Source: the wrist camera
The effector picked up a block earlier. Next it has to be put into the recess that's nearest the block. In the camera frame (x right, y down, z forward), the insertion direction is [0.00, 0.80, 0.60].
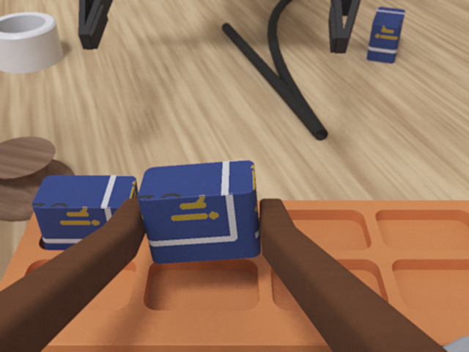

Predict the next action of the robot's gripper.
Tilt the block's tail end 5° right and 6° towards the camera, pivoting on its bottom. Move the block 2 mm left and 2 mm towards the camera. Then push it straight in.
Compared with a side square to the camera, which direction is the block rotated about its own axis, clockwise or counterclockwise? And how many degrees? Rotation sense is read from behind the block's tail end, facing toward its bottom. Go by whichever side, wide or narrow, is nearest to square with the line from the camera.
Clockwise, 9°
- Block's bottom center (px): (207, 242)
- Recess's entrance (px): (202, 283)
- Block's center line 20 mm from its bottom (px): (198, 182)
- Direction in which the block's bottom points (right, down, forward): [0.09, 0.85, 0.53]
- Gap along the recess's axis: 14 mm
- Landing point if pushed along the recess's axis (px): (209, 276)
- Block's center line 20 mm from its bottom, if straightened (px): (204, 186)
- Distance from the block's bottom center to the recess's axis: 3 mm
